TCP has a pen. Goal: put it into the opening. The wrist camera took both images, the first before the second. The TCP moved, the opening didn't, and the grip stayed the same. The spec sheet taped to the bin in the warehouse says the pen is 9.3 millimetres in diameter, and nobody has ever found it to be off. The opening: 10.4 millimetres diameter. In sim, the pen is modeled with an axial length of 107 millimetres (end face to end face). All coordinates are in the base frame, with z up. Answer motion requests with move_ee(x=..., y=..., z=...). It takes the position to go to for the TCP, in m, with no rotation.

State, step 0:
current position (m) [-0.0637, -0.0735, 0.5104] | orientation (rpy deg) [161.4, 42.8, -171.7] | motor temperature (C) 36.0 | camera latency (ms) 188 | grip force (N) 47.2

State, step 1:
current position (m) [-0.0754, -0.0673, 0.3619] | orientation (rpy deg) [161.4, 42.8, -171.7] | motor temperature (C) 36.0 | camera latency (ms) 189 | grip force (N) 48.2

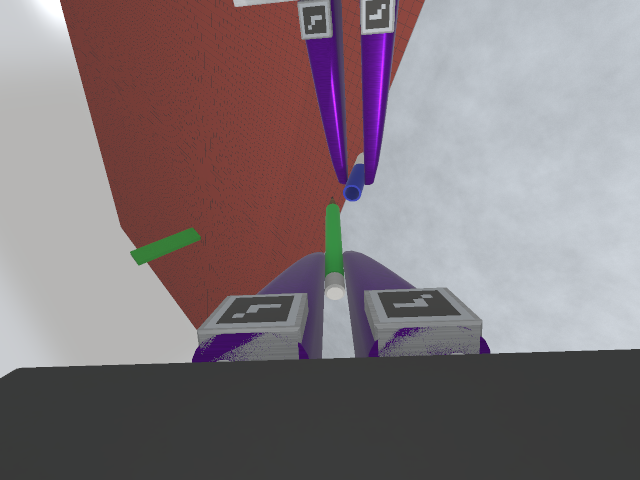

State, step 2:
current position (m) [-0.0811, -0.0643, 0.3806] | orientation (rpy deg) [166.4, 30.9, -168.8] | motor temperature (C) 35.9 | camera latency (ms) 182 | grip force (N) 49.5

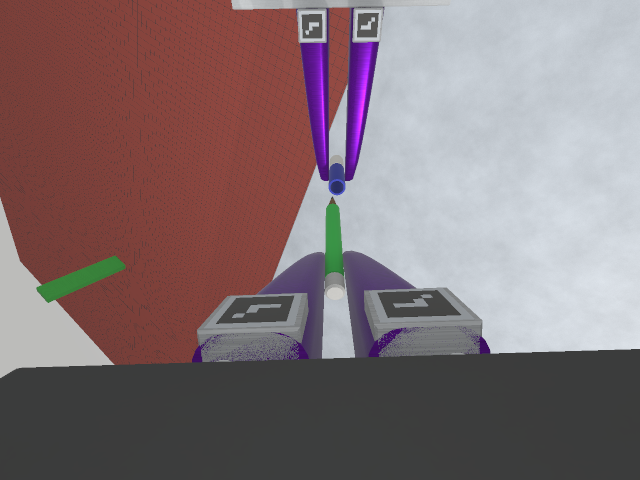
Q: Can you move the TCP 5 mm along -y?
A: move_ee(x=-0.0811, y=-0.0693, z=0.3806)
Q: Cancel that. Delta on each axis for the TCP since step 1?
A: [-0.0057, 0.0030, 0.0187]
